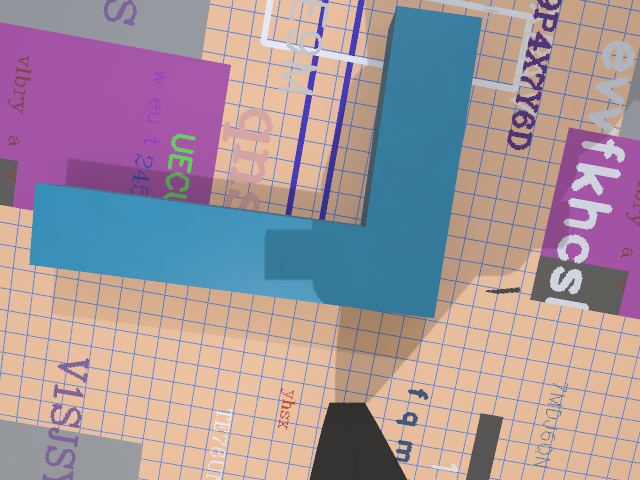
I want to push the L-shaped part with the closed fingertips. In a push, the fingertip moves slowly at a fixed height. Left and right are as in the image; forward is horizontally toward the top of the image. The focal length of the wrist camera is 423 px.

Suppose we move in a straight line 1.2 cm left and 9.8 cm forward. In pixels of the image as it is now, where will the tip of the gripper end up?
(314, 154)

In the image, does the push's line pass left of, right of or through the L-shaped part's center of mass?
Right of it

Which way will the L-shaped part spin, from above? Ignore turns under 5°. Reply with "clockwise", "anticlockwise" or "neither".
anticlockwise
